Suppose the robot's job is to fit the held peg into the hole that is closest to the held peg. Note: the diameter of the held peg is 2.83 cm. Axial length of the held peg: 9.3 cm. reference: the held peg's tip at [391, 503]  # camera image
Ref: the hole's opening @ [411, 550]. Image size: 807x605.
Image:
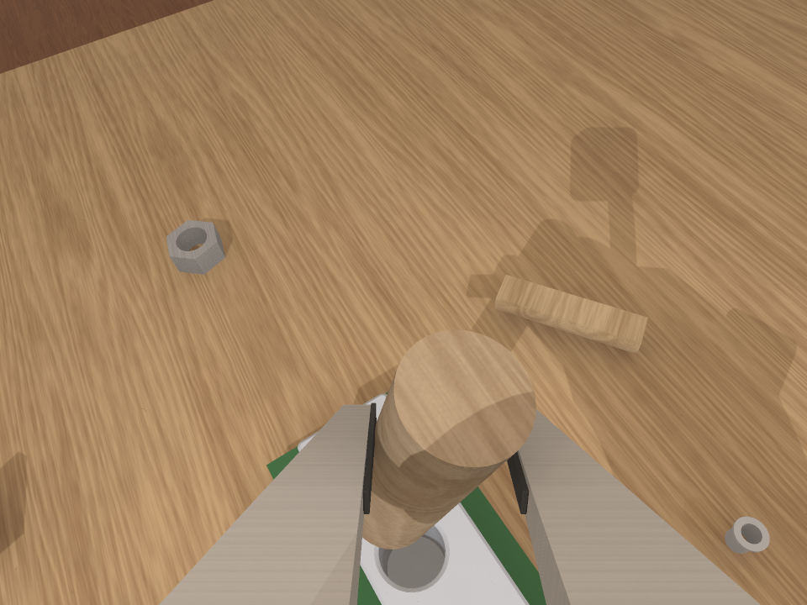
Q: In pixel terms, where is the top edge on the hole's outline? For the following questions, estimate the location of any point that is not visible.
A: [411, 515]

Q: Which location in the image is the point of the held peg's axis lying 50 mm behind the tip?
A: [421, 459]

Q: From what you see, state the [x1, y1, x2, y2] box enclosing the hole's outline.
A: [378, 515, 445, 587]

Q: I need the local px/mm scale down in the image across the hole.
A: 2.3

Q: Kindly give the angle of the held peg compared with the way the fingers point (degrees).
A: 55°

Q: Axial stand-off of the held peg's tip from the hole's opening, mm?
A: Can't tell exactly from nearly end-on: probably 70 to 100 mm. A look from the side would help.

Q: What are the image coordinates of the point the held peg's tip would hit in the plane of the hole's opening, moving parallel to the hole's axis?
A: [408, 556]

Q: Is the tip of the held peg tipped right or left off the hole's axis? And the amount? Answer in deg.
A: Left, 14°

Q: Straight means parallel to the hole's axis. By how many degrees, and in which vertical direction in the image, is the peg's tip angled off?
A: 2° up

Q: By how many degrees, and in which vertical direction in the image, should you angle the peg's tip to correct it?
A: 2° down

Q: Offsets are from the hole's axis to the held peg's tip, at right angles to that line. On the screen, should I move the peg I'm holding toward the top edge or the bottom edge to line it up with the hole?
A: top
